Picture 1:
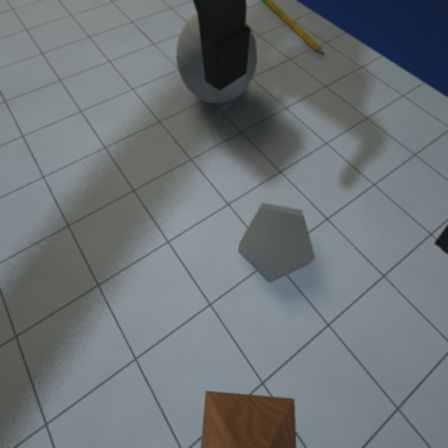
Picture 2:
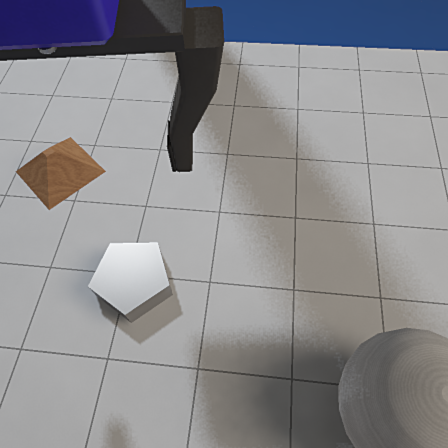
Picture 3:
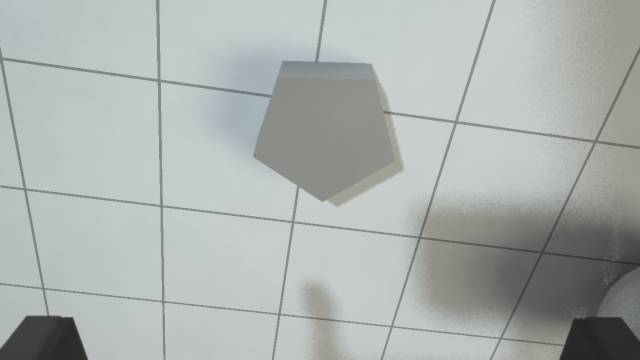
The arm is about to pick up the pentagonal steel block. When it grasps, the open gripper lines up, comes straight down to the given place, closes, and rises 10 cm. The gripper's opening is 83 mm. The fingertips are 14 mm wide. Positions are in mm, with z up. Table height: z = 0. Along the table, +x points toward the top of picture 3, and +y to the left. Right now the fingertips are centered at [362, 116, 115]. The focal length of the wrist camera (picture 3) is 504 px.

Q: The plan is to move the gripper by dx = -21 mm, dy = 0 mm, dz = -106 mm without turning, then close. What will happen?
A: It's held firmly, and lifts cleanly.

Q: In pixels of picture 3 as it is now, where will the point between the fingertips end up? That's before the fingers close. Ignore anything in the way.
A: [322, 159]
